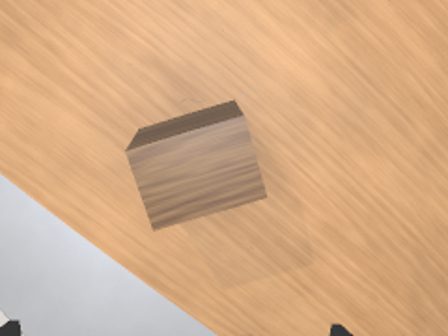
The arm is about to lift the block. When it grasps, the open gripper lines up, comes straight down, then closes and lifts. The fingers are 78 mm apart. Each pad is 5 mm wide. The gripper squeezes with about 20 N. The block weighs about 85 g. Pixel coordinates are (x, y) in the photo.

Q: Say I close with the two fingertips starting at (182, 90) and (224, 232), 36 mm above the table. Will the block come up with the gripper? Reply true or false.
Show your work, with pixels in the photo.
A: Way in: clear.
The fingers overlap it by 25 mm from their tips.
Width at the pads: 40 mm
Once gripped, the pads press on it head-on.
Weight: about 85 g
Center of mass: (197, 159), 3 mm horizontally from the middle of where it's gripped
The pads can hold that.
Answer: true
